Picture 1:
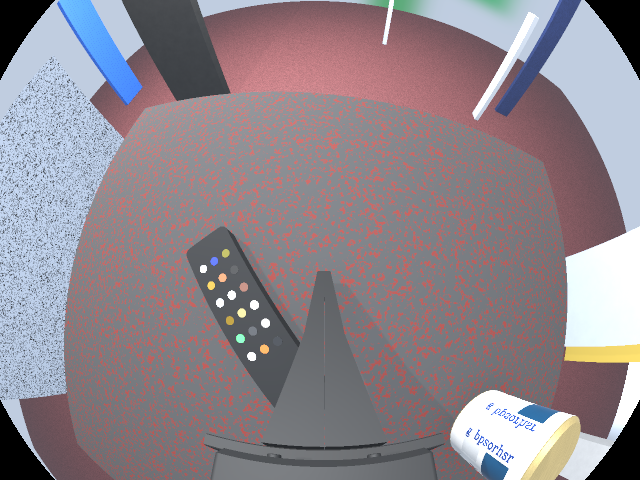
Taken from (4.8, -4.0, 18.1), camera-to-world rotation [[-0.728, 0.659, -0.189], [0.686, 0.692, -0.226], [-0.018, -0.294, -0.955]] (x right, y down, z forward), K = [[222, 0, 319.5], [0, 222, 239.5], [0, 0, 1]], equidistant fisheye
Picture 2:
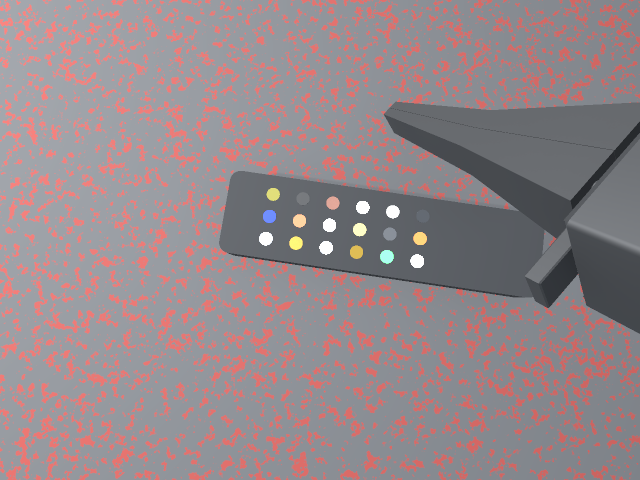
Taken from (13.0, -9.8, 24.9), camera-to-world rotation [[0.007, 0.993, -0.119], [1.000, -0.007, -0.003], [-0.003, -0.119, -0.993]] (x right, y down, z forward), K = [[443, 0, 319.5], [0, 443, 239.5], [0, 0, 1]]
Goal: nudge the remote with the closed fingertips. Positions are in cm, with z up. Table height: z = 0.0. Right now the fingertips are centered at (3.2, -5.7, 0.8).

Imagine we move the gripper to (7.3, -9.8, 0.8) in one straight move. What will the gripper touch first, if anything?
The remote

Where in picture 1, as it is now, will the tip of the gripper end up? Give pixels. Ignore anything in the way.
(252, 274)

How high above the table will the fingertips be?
0.8 cm
